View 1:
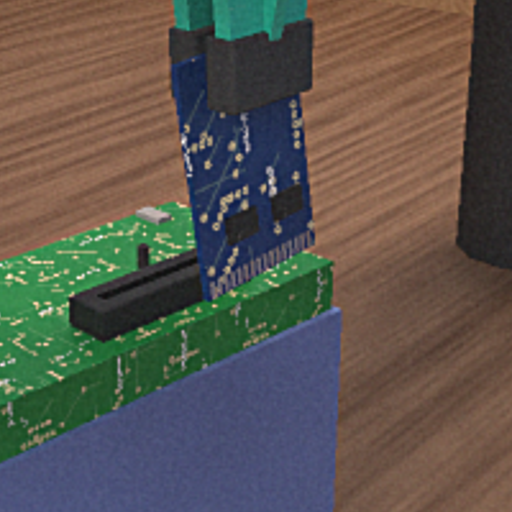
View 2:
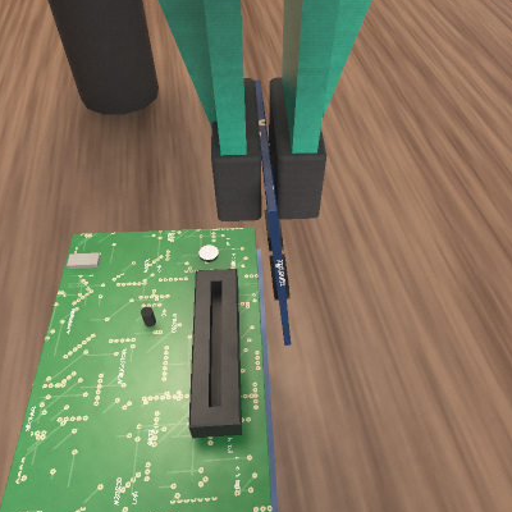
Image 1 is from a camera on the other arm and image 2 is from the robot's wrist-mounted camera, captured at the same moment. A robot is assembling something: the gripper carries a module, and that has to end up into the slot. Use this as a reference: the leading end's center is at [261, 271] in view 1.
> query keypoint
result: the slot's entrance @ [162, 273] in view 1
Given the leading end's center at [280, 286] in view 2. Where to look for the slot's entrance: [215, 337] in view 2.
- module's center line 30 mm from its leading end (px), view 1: [245, 137]
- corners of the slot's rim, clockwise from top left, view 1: [96, 295], [215, 249], [224, 252], [105, 299]
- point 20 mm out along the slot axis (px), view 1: [160, 186]
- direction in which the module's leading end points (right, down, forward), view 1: [0.14, 0.89, 0.43]
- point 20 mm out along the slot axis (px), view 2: [207, 288]
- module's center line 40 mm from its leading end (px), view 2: [267, 176]
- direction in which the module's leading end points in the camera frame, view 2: [0.06, 0.55, 0.83]
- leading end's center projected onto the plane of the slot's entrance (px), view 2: [280, 290]
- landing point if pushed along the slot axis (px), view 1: [261, 278]

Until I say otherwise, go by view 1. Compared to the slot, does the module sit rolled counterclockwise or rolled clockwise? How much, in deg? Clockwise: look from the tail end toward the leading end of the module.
counterclockwise, 1 degree

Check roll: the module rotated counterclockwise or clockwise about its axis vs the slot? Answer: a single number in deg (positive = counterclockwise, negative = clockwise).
1

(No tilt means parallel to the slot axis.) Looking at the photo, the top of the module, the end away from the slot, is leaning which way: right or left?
left

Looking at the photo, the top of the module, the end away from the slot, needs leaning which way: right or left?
right

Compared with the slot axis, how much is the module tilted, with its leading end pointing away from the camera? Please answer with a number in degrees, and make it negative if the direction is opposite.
-1
